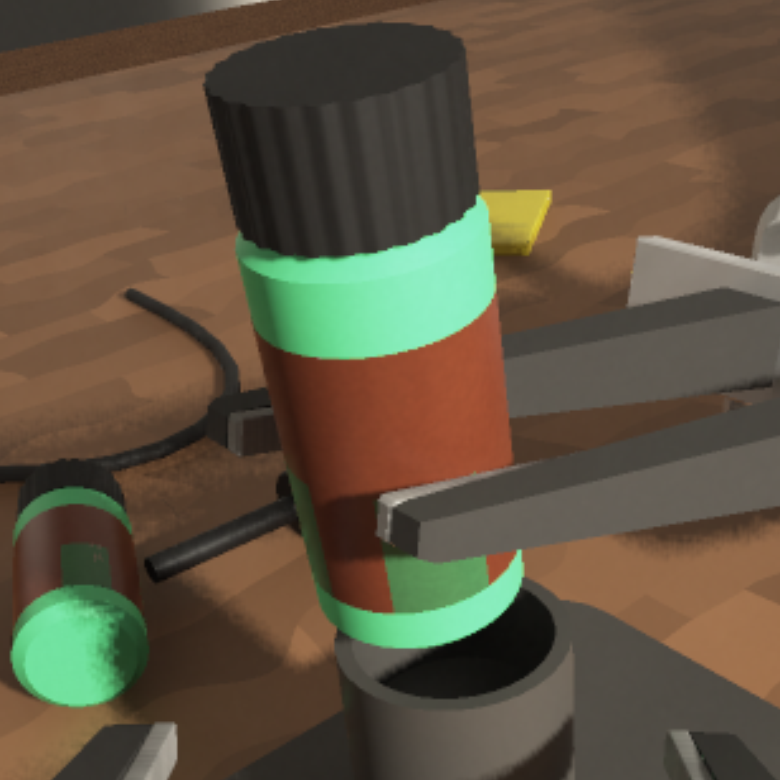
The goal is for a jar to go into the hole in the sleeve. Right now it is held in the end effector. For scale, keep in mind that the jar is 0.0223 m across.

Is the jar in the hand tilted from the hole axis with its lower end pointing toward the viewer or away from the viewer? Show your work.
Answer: If it were straight, the jar would be seen about 55° from end-on
It's seen about 50° from end-on
Its top leans 55 - 50 = 5° toward the viewer, so its lower end points away from the viewer
=> away

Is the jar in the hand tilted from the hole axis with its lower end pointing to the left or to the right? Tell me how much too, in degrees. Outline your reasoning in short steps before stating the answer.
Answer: Lower end at x=422, y=590
50 mm back along its center line: x=347, y=139
If it were straight, that would be at x=377, y=119
The difference has a component of 30.9 px to the left
At about 11.75 px/mm, that's 30.9 / 11.75 = 2.6 mm
Its top leans asin(2.6 / 50) = 3° that way, so its lower end points to the right
=> 3 degrees right

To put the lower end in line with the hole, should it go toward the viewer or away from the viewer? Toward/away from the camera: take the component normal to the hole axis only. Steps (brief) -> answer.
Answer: Lower end at x=422, y=590, hole at x=453, y=632
Gap along the axis ≈ 7.9 mm
Pushed straight in, it lands at x=427, y=647
Its miss has a component of 13.2 px toward the viewer
Scale that way ≈ 5.35 px/mm
Offset = 13.2 / 5.35 = 2.5 mm
=> away
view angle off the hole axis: 53 degrees
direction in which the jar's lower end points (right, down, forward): [0.10, 0.78, 0.61]
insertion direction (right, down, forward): [0.06, 0.85, 0.53]
